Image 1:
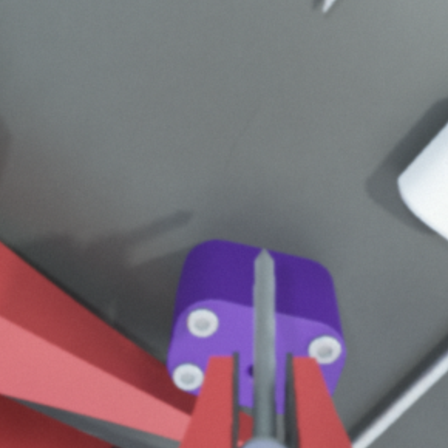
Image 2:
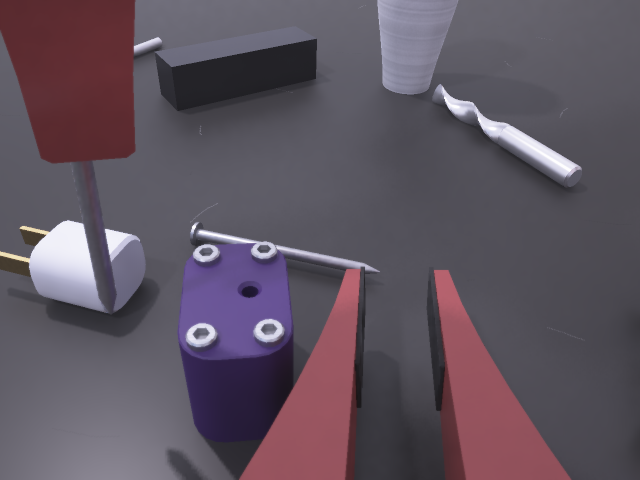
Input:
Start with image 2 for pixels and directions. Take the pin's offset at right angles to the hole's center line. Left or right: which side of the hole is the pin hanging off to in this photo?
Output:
left
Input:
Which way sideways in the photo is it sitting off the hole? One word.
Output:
left
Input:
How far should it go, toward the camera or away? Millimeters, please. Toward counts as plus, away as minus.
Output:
-0.8 mm
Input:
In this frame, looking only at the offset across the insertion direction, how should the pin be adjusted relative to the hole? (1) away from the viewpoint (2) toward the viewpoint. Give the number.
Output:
1
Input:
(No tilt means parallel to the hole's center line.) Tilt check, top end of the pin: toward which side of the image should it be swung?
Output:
Left
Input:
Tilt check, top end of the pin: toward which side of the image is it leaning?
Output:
Right
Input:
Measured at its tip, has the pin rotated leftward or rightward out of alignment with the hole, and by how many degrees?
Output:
Leftward, 4°
